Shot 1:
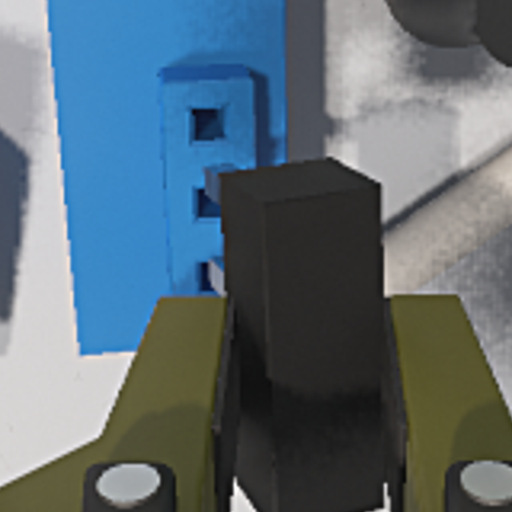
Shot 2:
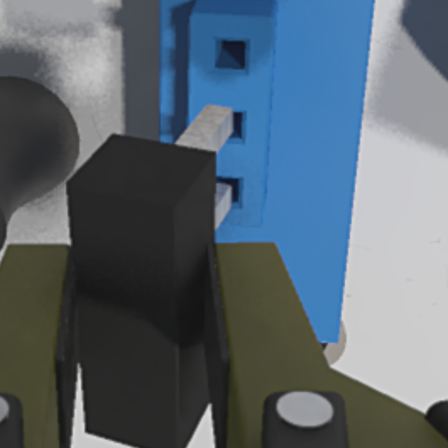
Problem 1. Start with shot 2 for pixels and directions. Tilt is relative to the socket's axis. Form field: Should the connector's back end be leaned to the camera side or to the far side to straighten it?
The back end should be leaned 6° to the camera side.
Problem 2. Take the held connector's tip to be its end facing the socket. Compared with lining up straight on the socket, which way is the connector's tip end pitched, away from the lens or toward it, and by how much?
Toward the lens, 6°
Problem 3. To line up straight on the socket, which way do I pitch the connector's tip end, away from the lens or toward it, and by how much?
Away from the lens, 6°
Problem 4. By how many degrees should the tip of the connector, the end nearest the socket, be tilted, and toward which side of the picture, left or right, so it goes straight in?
12° to the left
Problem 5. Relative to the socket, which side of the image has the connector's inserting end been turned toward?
Right
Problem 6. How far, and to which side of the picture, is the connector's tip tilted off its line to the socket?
12° to the right
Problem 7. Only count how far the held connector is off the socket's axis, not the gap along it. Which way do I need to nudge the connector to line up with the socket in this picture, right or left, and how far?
Left, 1 mm
